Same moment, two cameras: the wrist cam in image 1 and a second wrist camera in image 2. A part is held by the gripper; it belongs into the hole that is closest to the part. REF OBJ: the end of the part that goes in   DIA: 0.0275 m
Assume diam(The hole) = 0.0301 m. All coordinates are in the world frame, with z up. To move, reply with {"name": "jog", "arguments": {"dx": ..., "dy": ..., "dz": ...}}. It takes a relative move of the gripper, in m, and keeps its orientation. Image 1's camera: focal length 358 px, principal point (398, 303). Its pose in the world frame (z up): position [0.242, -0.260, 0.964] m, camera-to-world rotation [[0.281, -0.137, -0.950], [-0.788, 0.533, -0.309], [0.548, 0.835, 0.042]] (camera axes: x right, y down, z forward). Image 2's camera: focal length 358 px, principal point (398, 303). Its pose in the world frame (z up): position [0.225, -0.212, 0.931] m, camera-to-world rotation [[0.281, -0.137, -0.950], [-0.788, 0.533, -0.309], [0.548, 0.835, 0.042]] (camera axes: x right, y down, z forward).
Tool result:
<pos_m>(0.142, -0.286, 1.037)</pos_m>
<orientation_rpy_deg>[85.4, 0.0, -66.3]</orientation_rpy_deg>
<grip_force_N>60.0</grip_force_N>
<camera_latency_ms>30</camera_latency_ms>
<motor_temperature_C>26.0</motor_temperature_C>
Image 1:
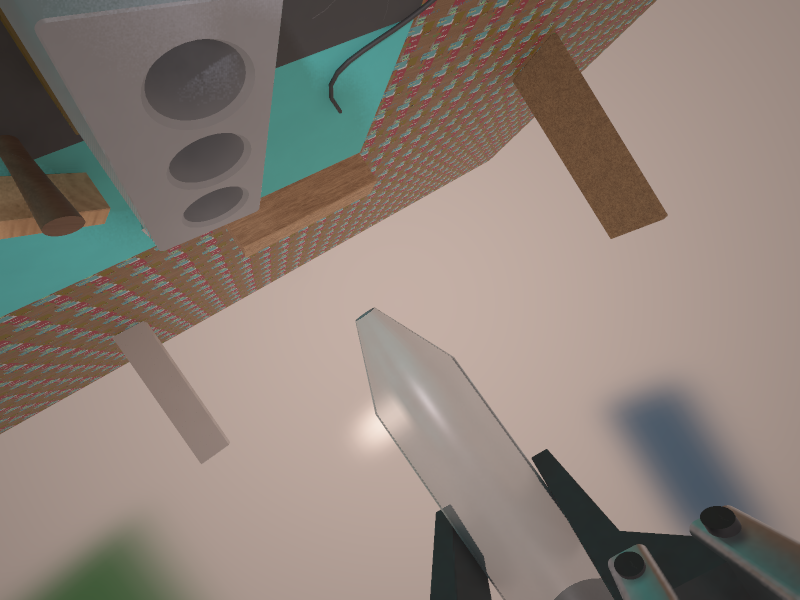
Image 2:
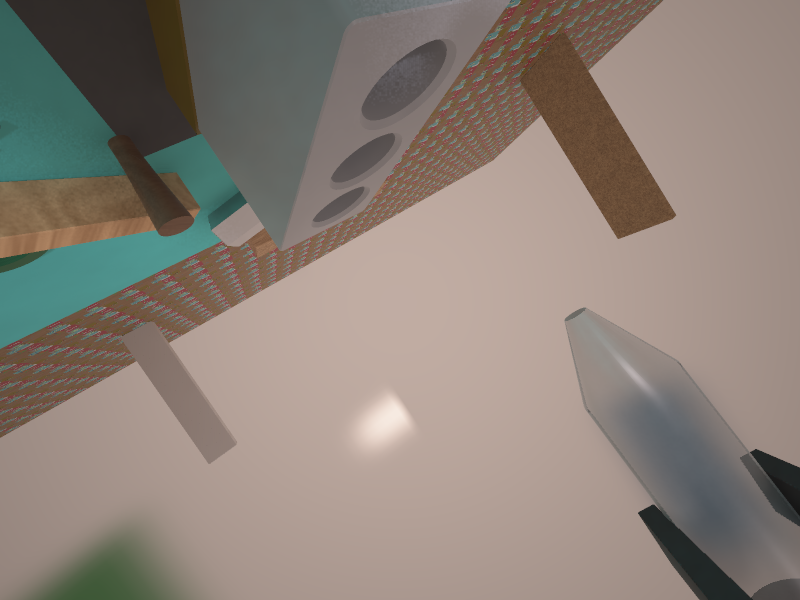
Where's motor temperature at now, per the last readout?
26.0 C

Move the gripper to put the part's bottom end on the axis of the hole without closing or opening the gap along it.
{"name": "jog", "arguments": {"dx": -0.007, "dy": 0.002, "dz": 0.000}}

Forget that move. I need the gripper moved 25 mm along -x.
{"name": "jog", "arguments": {"dx": -0.025, "dy": 0.000, "dz": 0.000}}
